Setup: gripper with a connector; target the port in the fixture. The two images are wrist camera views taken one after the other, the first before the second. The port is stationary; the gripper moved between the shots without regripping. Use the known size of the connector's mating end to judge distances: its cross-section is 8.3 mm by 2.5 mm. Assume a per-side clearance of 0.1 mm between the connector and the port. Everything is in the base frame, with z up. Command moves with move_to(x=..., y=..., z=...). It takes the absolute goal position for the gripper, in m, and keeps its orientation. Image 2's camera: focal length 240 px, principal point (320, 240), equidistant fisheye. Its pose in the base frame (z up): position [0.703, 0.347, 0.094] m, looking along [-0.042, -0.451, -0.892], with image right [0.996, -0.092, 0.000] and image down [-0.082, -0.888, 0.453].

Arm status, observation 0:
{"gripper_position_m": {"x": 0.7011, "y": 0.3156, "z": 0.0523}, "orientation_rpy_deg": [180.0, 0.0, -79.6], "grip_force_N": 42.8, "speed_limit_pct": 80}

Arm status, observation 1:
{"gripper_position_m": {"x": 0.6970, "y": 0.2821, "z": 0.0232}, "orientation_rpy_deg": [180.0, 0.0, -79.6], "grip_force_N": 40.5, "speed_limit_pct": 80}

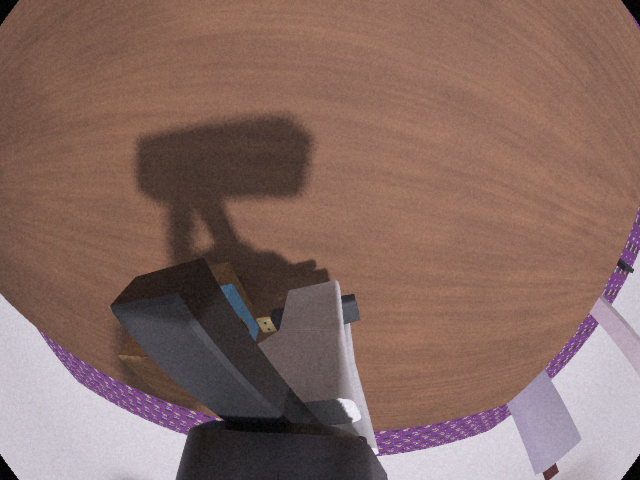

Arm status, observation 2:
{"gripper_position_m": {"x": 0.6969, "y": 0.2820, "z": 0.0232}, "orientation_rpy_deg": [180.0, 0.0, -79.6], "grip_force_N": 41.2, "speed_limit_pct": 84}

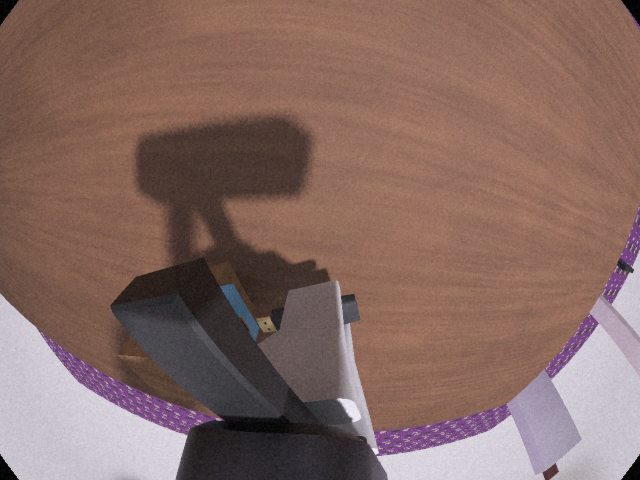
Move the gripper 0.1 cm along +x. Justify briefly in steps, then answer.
Now at {"x": 0.6969, "y": 0.2820, "z": 0.0232}
Move by {"x": 0.0010, "y": 0.0000, "z": 0.0000}
x: 0.6969 + 0.0010 = 0.6979
y: 0.2820 + 0.0000 = 0.2820
z: 0.0232 + 0.0000 = 0.0232
Answer: move_to(x=0.6979, y=0.2820, z=0.0232)
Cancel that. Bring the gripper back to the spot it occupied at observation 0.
move_to(x=0.7011, y=0.3156, z=0.0523)
